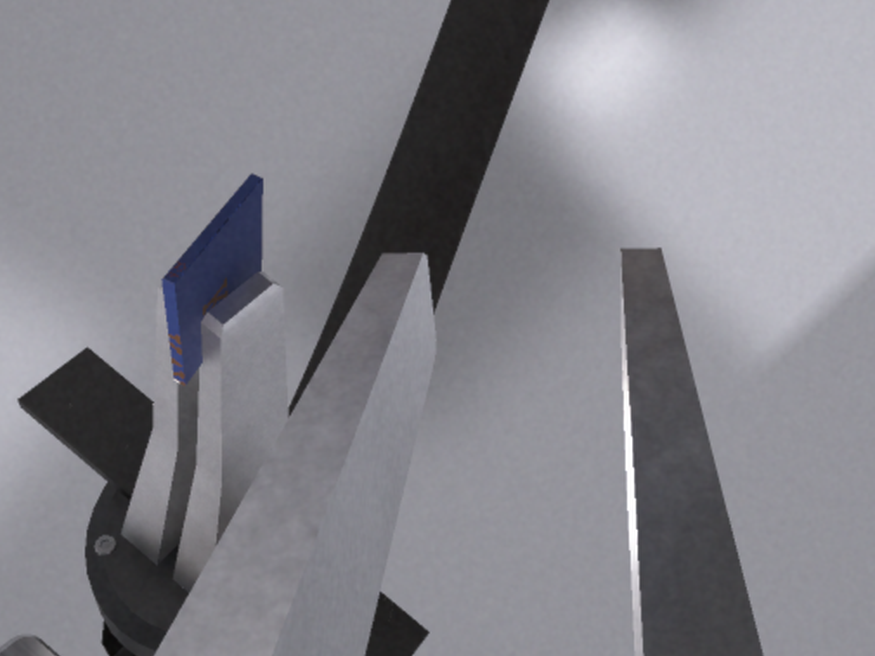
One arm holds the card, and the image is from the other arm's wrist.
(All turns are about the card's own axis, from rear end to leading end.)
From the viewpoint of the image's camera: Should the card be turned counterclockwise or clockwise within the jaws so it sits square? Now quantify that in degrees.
Clockwise, 14.4°
